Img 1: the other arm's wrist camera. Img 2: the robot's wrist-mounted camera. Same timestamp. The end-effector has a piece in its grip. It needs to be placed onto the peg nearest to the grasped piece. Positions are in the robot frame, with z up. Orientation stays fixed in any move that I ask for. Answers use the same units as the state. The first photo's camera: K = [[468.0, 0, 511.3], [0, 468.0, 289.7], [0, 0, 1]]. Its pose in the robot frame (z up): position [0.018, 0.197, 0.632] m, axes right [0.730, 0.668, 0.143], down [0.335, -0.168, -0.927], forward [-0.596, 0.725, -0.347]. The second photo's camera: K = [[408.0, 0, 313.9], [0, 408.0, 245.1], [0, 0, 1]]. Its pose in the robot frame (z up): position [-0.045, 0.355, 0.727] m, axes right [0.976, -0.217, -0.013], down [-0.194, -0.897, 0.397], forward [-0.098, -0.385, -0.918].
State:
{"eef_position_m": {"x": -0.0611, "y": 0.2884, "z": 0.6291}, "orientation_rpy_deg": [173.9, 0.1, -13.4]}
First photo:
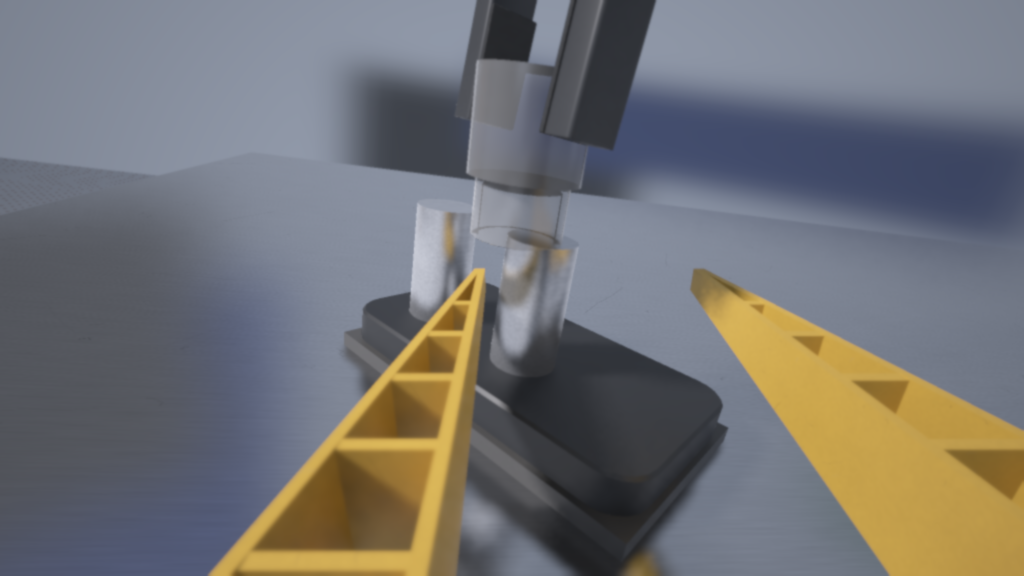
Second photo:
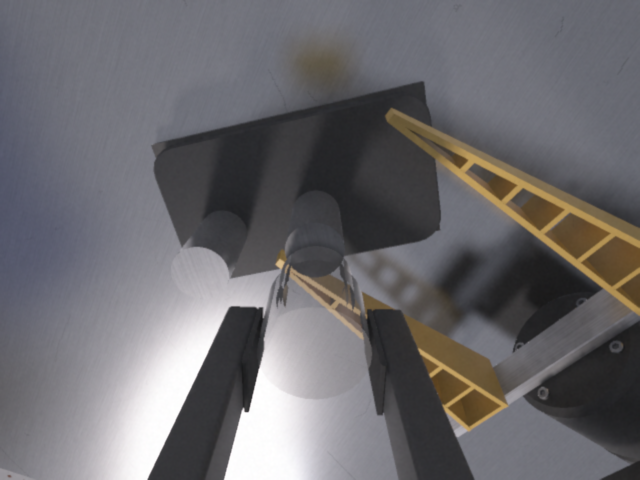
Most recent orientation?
[173.9, 0.1, -13.4]
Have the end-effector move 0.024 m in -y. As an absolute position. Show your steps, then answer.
Now at {"x": -0.0611, "y": 0.2884, "z": 0.6291}
Move by {"x": 0.0000, "y": -0.0240, "z": 0.0000}
x: -0.0611 + 0.0000 = -0.0611
y: 0.2884 - 0.0240 = 0.2644
z: 0.6291 + 0.0000 = 0.6291
So: {"x": -0.0611, "y": 0.2644, "z": 0.6291}
